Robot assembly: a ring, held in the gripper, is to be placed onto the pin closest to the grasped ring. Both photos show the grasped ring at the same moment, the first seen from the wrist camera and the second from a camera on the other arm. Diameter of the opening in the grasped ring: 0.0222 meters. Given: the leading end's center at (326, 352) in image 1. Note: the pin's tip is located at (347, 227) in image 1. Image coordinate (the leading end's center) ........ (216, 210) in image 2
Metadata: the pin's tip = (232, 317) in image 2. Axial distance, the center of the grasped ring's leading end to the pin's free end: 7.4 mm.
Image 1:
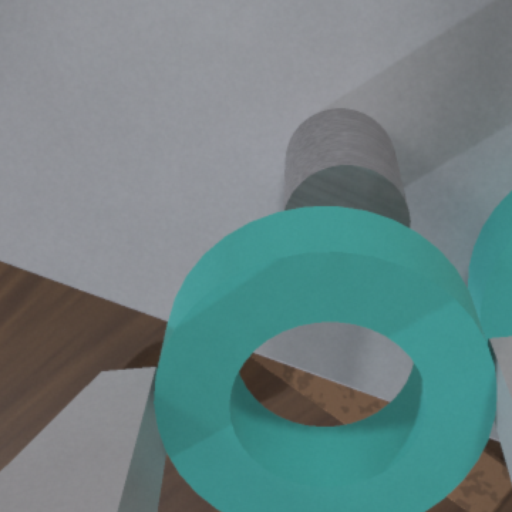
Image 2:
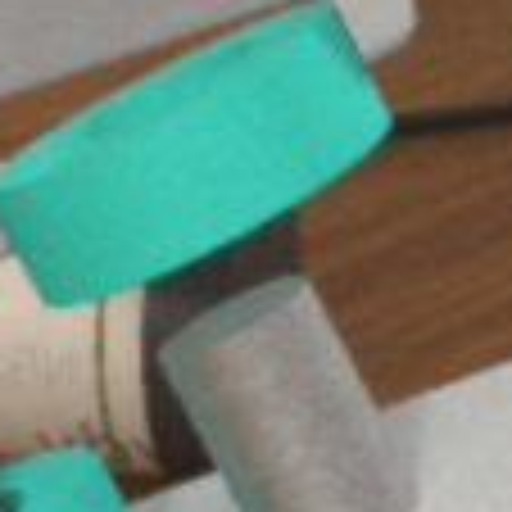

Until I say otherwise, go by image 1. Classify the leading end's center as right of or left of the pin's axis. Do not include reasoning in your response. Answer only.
Left
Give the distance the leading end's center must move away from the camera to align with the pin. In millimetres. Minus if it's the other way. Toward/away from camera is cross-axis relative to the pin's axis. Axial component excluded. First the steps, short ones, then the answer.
Image 1: leading end at (326, 352), pin at (347, 227)
Image 2: leading end at (216, 210), pin at (232, 317)
Let g be the gap along the axis, d the offset away from image 1's camera, and s the offset to the right in image 1
s ≈ -3.5 mm
In image 1 it looks 15.0 mm out along the axis: 0.39 g + 0.92 d + 0.03 s = 15.0
In image 2 it looks 9.9 mm out along the axis: 0.98 g + 0.2 d = 9.9
Solving: g = 7.4 mm, d = 13.3 mm
So: -13.3
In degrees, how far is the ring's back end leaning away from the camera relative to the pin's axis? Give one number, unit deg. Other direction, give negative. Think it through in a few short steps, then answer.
If it were straight, the ring would be seen about 30° from end-on
It's seen about 30° from end-on
Its back end leans 30 - 30 = 0°
So: 0
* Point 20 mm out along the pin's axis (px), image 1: (354, 300)
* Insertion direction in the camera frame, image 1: [-0.10, -0.54, 0.84]
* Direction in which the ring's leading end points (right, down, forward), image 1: [-0.11, -0.54, 0.83]
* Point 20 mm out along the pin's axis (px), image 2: (132, 127)
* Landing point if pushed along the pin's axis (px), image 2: (250, 276)
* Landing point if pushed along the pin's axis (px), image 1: (325, 324)
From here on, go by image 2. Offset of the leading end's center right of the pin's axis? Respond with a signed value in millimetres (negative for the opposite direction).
+3.4
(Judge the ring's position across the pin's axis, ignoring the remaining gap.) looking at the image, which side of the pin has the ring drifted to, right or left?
right
